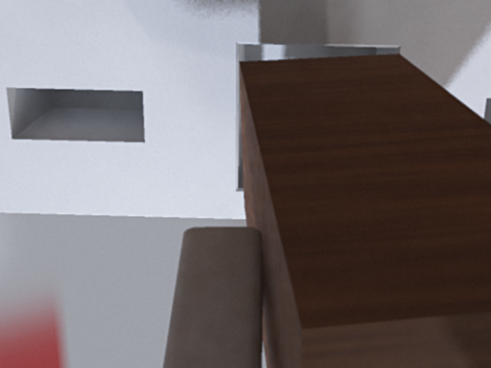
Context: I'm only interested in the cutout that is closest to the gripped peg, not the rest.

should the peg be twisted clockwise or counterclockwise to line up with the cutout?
clockwise
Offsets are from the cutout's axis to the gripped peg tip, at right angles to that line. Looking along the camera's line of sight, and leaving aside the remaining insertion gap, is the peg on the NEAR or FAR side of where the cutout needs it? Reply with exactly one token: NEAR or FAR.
NEAR
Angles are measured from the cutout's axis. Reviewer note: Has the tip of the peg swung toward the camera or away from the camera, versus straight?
The tip has swung 4° toward the camera.
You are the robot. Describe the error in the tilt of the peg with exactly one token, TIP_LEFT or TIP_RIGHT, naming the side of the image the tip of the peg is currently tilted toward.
TIP_LEFT
